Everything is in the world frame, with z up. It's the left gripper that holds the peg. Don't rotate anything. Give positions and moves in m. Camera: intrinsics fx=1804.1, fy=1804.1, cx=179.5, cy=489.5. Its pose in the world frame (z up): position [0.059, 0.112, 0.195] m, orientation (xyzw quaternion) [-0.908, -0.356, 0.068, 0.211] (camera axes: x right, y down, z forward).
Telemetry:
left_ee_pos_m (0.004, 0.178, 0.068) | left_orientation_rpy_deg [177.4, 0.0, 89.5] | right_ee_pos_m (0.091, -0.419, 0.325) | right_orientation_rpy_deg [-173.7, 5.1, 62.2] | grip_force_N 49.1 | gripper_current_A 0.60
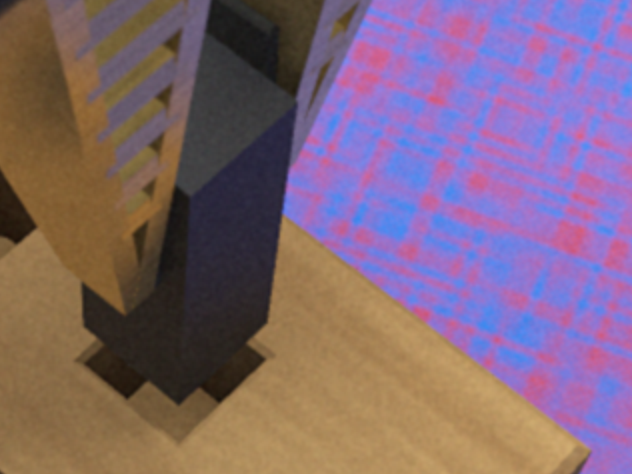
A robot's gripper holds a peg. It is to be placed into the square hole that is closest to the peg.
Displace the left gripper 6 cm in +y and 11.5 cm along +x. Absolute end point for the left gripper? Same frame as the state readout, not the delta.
(0.119, 0.238, 0.068)
